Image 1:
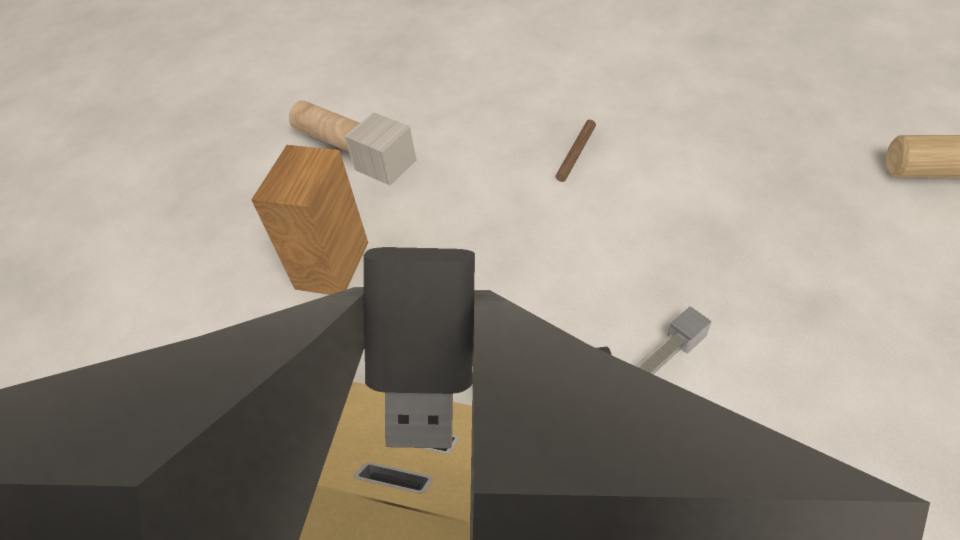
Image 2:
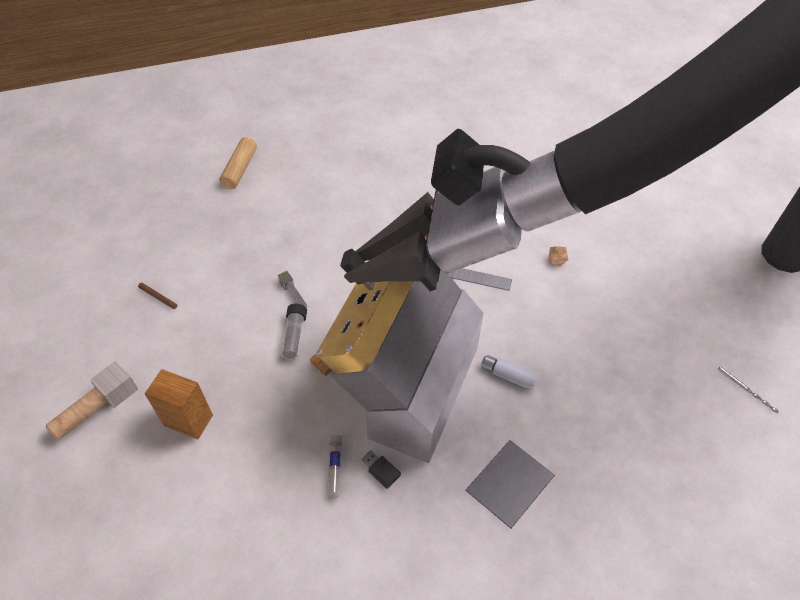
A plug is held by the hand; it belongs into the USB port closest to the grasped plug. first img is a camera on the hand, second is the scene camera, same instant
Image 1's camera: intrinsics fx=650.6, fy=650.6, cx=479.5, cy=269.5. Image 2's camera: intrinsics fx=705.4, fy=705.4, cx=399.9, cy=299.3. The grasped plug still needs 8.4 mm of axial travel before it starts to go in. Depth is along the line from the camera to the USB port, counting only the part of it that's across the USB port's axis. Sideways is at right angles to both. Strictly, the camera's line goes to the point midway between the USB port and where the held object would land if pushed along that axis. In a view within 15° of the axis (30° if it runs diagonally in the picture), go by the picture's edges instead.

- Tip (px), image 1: (419, 442)
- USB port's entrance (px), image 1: (393, 477)
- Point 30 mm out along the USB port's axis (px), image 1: (407, 324)
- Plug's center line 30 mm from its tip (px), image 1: (419, 285)
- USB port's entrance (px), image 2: (376, 295)
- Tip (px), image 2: (372, 284)
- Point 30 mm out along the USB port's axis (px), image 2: (353, 271)
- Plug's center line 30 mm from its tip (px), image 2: (350, 261)
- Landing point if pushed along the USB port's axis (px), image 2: (378, 291)
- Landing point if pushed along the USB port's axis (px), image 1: (415, 484)
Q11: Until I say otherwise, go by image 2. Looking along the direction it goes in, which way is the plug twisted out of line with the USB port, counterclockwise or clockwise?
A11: It's twisted 14° counterclockwise out of line.
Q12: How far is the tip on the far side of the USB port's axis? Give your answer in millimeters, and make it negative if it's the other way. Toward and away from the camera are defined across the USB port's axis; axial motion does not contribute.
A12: +2.3
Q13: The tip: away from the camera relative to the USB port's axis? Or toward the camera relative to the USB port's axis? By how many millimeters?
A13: Away, 2.3 mm
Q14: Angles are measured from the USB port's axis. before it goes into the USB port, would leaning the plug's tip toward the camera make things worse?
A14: no
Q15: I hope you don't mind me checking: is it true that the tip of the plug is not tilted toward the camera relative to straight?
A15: Yes
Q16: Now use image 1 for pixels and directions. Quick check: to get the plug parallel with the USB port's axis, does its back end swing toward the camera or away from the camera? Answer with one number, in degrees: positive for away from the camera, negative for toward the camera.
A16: +3
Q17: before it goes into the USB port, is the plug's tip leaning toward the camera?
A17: no
